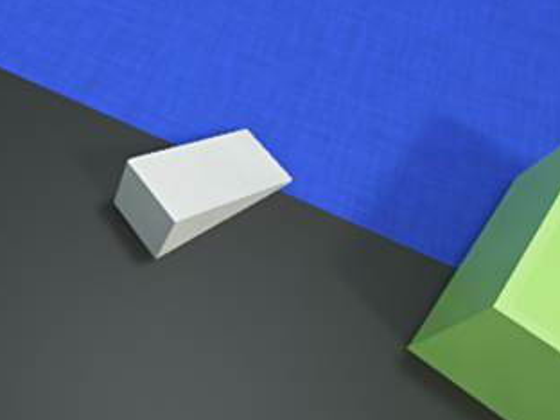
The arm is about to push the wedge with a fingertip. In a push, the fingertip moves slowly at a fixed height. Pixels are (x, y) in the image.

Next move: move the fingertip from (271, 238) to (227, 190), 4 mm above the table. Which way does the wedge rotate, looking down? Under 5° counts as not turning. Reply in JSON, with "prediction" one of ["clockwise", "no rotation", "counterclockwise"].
{"prediction": "counterclockwise"}
